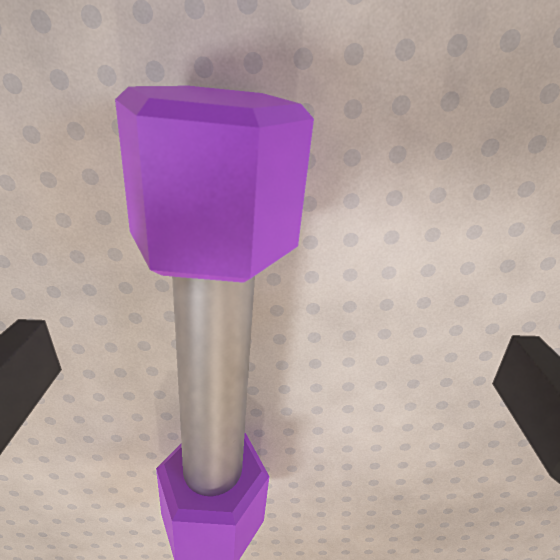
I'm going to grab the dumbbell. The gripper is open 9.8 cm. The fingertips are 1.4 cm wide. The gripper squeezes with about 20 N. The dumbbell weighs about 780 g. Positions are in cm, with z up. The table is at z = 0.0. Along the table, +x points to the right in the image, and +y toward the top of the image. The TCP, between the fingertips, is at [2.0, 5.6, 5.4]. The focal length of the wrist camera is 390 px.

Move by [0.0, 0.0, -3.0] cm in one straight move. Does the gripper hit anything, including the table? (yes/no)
no
